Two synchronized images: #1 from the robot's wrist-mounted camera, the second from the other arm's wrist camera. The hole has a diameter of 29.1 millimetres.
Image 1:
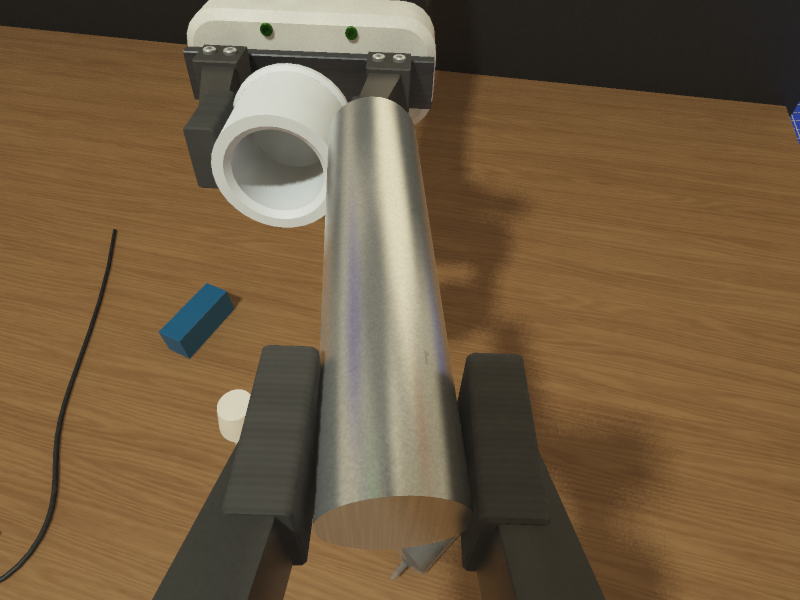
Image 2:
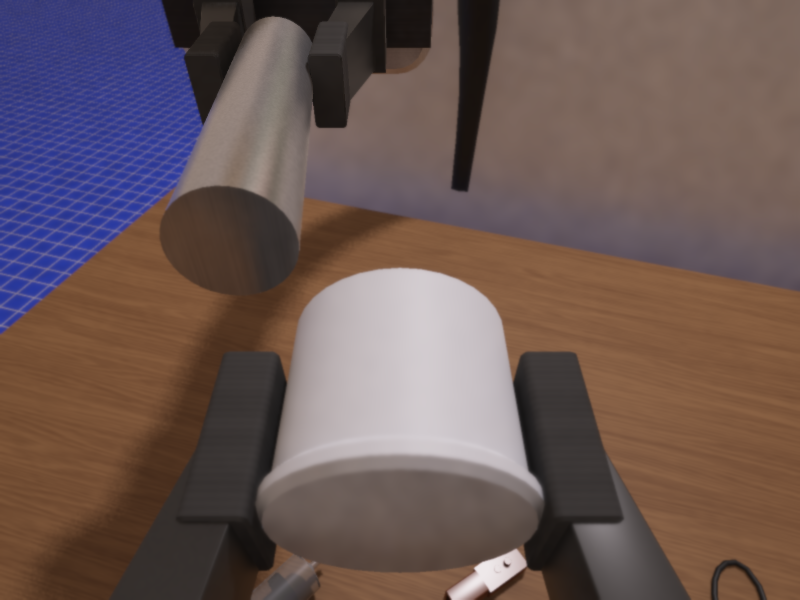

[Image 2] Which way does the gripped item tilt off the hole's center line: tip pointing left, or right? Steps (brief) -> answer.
Tip at (231,245)
50 mm back along its center line: (260,127)
If it were straight, that would be at (276,112)
The difference has a component of 14.7 px left
At about 4.16 px/mm, that's 14.7 / 4.16 = 3.5 mm
Its back end leans asin(3.5 / 50) = 4° that way, so its tip points right
So: right

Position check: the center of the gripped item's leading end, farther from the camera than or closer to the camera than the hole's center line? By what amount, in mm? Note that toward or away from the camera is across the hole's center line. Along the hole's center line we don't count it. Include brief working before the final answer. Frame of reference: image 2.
Image 2: tip at (231,245), hole at (400,343)
Image 1: tip at (372,137), hole at (276,175)
Let g be the gap along the axis, d the offset away from image 2's camera, and s the offset to the right in image 2
s ≈ -33.7 mm
In image 2 it looks 17.6 mm out along the axis: 0.78 g - 0.61 d - 0.13 s = 17.6
In image 1 it looks -19.6 mm out along the axis: 0.56 g + 0.67 d + 0.48 s = -19.6
Solving: g = 7.8 mm, d = -11.7 mm
So: closer, 11.7 mm

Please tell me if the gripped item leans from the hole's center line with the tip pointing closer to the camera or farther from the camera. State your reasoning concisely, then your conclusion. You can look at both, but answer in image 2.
Tip at (231,245)
50 mm back along its center line: (260,127)
If it were straight, that would be at (276,112)
The difference has a component of 17.7 px farther from the camera
At about 3.68 px/mm, that's 17.7 / 3.68 = 4.8 mm
Its back end leans asin(4.8 / 50) = 6° that way, so its tip points closer to the camera
So: closer

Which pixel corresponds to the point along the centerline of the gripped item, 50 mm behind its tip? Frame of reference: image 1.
(379,265)

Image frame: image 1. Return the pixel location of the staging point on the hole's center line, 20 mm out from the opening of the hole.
(263,213)

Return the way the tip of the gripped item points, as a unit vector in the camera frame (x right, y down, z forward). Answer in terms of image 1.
[-0.07, -0.76, 0.65]

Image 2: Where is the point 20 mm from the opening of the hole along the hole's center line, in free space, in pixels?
(399,272)

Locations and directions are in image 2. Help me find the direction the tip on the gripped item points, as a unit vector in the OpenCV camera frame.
[0.09, 0.67, -0.74]

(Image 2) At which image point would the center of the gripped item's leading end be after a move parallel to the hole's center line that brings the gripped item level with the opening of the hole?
(220,275)

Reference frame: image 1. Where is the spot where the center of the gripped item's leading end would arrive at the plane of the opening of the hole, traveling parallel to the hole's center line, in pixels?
(373,124)
